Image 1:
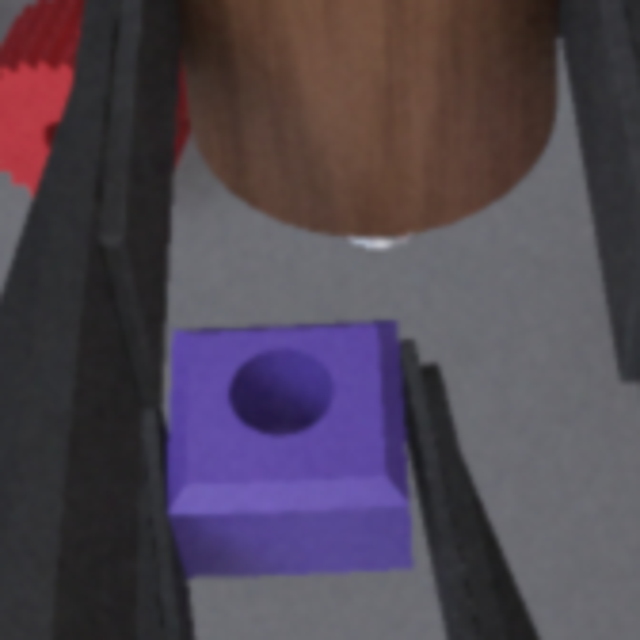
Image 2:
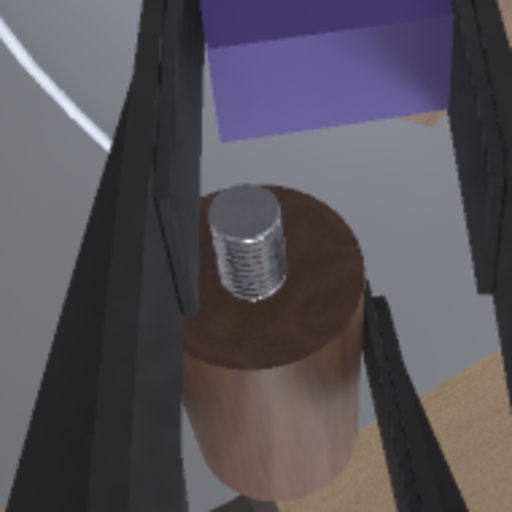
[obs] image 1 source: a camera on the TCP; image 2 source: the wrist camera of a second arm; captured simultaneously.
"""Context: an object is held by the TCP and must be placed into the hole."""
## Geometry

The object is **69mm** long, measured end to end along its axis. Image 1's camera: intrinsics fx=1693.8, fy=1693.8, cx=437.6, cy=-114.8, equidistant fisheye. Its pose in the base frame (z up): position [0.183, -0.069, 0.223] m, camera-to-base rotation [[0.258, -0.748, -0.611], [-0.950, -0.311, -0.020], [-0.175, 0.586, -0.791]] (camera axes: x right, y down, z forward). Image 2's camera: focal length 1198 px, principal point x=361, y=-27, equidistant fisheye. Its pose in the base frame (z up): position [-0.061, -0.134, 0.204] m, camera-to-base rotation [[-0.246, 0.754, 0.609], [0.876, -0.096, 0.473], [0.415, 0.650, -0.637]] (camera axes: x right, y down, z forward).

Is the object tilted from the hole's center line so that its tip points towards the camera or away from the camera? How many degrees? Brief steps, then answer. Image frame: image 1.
If it were straight, the object would be seen about 40° from end-on
It's seen about 40° from end-on
Its rear end leans 40 - 40 = 0°
Answer: 0°
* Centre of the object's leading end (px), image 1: x=378, y=209
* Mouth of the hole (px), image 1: x=281, y=391
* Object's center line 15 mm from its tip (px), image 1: x=373, y=99
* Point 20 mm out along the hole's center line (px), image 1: x=265, y=278
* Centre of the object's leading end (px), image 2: x=244, y=211
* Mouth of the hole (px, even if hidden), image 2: x=320, y=50
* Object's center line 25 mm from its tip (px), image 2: x=258, y=306
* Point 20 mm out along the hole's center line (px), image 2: x=326, y=158
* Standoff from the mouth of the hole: 29.3 mm
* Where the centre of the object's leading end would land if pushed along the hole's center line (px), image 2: x=223, y=62
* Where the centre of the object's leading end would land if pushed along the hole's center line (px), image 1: x=387, y=383
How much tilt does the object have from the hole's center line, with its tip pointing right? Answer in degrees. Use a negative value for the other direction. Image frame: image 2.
0
